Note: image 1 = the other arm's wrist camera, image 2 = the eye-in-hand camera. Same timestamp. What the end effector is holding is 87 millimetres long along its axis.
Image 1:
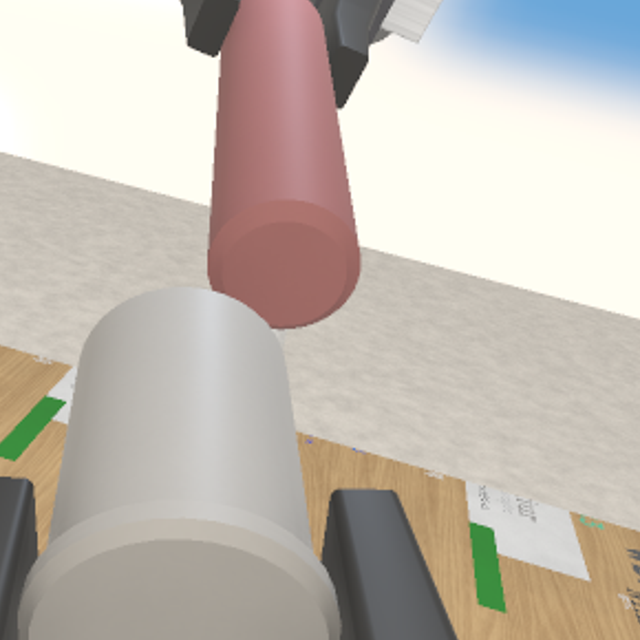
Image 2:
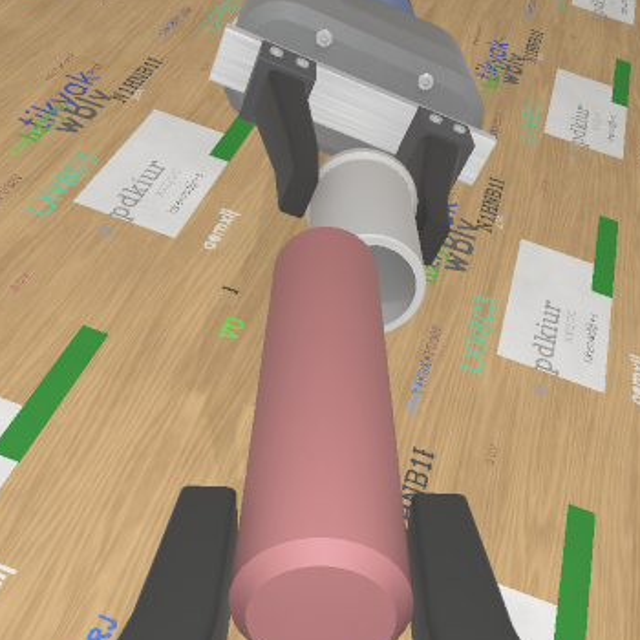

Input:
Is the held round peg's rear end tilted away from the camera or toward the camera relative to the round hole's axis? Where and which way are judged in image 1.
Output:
Toward
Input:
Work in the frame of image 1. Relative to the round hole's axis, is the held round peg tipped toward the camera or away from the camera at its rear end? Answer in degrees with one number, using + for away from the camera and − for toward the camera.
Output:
-5
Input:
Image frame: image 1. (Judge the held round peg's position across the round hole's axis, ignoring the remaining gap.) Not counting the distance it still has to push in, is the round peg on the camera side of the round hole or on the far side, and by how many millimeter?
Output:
On the camera side, 6 mm.
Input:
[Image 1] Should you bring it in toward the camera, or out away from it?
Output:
Out away from it
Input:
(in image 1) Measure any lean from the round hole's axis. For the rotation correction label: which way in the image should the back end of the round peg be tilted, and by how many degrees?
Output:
Left, 3°
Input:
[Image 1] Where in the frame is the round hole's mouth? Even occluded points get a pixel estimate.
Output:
[182, 376]
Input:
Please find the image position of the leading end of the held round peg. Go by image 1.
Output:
[283, 275]
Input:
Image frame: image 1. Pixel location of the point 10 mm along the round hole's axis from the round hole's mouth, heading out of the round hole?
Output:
[182, 334]
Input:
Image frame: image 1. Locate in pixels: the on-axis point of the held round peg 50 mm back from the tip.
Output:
[276, 114]
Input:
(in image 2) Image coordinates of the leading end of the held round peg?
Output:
[325, 271]
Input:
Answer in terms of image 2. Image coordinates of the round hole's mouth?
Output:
[367, 288]
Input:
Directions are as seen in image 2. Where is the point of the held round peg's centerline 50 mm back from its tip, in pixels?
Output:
[323, 418]
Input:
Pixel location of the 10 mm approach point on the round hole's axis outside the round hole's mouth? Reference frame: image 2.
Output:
[369, 313]
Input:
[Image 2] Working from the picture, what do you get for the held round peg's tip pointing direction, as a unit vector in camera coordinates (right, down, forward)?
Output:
[0.02, -0.55, 0.84]
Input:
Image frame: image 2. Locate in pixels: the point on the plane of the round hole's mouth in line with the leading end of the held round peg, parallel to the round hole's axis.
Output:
[325, 239]
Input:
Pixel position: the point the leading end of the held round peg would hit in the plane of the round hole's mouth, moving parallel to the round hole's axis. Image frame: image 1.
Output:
[292, 327]
